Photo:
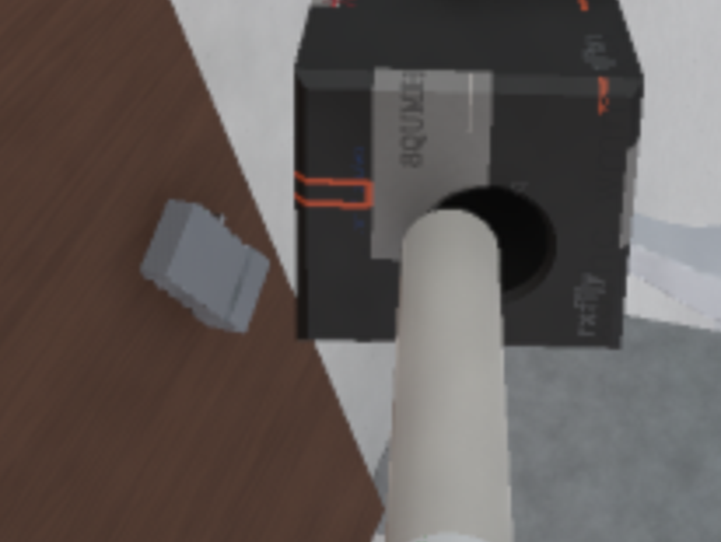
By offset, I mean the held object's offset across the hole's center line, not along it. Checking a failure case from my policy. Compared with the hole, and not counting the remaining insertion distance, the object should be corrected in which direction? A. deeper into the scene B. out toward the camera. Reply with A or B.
A

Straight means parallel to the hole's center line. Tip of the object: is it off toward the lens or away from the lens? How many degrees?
Toward the lens, 5.5°

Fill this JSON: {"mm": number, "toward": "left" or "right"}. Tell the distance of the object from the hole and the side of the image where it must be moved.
{"mm": 3.7, "toward": "right"}
